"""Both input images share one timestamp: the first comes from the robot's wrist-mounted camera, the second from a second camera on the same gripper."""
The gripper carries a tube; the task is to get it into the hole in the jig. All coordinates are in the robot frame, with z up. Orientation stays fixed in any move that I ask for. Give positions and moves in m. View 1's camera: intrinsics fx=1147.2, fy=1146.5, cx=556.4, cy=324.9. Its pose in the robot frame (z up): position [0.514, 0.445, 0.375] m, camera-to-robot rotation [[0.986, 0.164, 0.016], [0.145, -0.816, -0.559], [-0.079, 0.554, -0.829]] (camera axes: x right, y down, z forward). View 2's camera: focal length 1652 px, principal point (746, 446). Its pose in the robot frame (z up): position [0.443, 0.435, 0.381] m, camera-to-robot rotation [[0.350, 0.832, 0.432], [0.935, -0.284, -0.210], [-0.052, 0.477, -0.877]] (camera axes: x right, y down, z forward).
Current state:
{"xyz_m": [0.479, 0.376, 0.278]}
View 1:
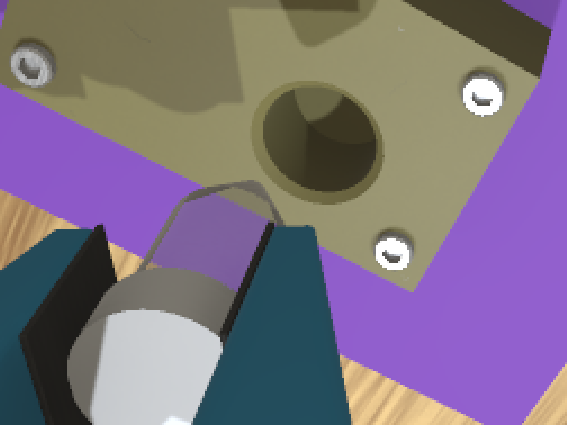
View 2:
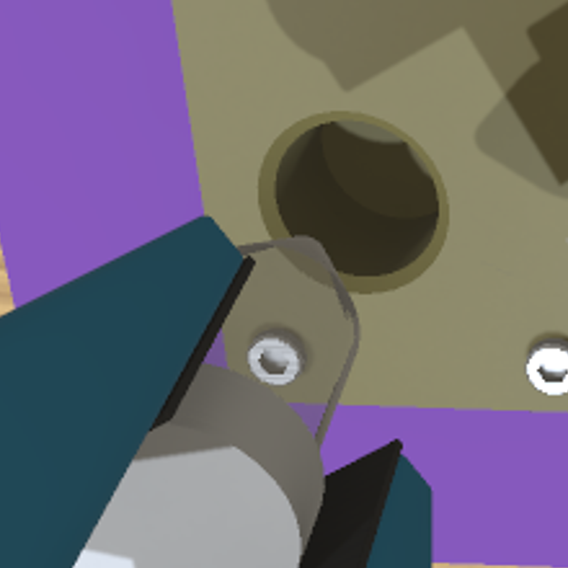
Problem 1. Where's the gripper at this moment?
[0.479, 0.376, 0.278]
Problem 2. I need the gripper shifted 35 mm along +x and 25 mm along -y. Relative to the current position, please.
[0.035, -0.025, 0.000]
